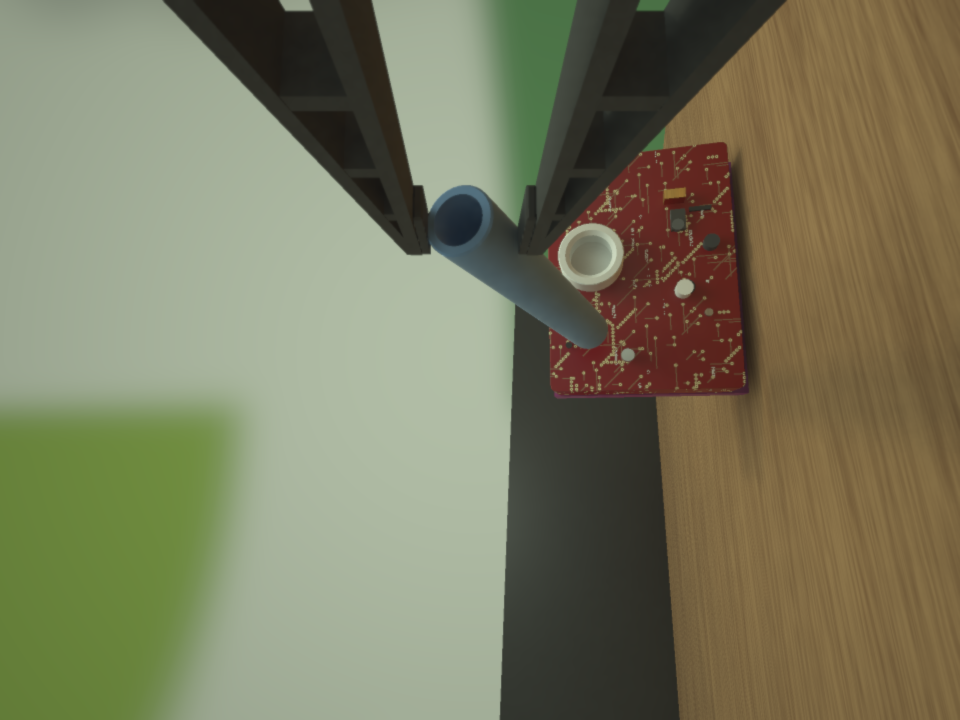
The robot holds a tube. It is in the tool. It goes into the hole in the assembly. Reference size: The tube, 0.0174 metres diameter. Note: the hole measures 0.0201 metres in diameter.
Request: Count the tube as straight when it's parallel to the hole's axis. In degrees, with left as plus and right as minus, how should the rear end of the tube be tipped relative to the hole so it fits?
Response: -10°

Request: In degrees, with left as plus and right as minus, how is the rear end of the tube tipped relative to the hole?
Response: +10°

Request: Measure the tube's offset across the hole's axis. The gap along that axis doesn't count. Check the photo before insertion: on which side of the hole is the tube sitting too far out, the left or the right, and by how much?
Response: The left, 5.9 mm

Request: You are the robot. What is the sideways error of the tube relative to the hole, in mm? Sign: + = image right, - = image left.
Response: -5.9 mm

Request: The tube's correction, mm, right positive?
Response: 5.9 mm

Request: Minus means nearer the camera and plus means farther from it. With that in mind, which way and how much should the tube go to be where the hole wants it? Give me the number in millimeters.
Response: +37.9 mm

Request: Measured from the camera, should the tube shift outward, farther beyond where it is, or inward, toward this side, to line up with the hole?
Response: Outward
